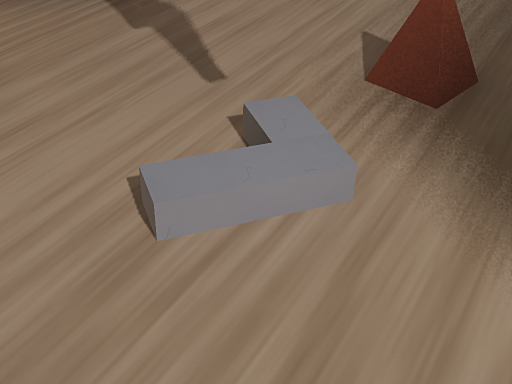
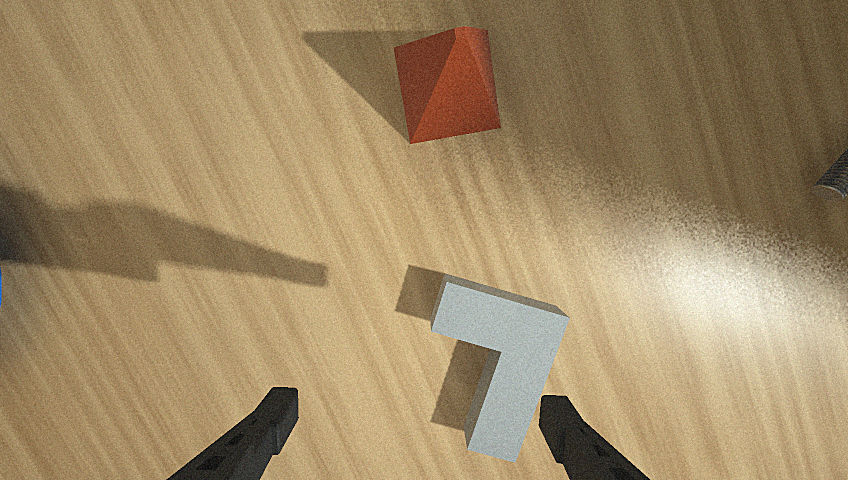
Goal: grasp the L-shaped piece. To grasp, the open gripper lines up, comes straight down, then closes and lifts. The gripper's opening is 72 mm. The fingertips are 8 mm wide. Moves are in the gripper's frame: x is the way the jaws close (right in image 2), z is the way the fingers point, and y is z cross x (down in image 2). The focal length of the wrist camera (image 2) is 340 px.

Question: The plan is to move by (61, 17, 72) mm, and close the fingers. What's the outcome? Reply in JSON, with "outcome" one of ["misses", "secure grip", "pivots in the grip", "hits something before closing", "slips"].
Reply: {"outcome": "secure grip"}
